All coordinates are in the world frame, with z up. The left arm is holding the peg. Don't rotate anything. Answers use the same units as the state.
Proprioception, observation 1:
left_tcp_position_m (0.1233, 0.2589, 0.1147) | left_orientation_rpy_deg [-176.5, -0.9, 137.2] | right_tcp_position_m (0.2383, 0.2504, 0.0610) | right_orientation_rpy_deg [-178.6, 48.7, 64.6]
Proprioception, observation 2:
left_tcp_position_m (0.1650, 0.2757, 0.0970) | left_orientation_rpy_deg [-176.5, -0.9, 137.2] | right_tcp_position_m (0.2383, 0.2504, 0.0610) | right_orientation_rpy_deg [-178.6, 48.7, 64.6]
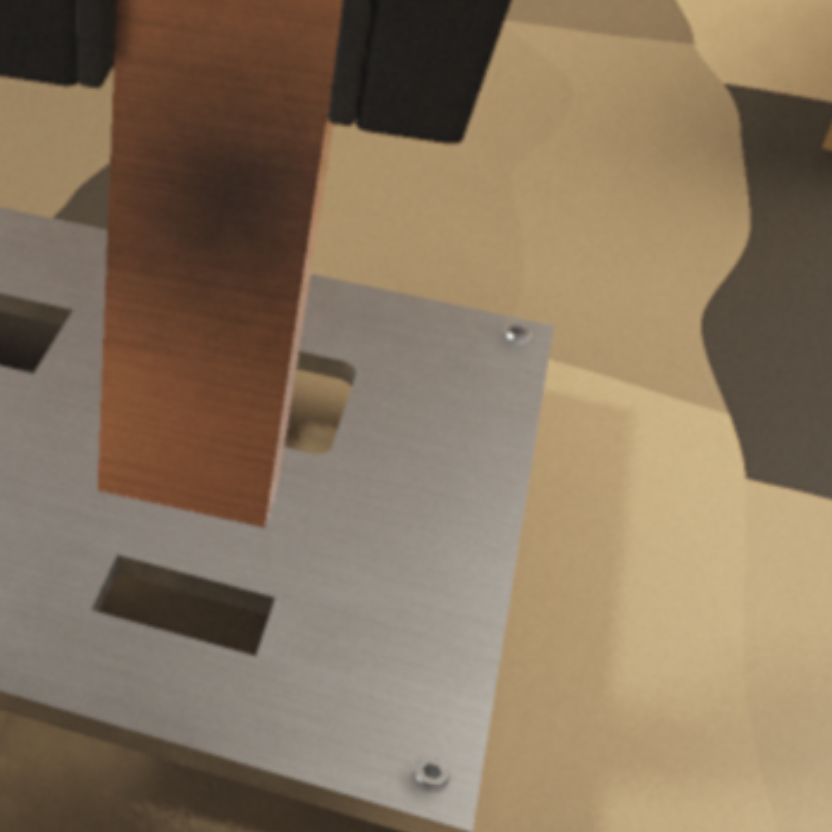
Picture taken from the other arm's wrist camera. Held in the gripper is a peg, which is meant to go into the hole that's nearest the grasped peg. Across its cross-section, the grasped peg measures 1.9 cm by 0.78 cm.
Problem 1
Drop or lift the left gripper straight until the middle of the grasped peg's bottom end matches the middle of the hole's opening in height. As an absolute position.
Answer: (0.1650, 0.2757, 0.0713)
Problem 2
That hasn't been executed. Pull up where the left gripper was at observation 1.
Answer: (0.1233, 0.2589, 0.1147)
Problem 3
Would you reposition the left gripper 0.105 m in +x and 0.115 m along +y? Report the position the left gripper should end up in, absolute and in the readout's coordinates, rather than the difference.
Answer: (0.2700, 0.3907, 0.0970)
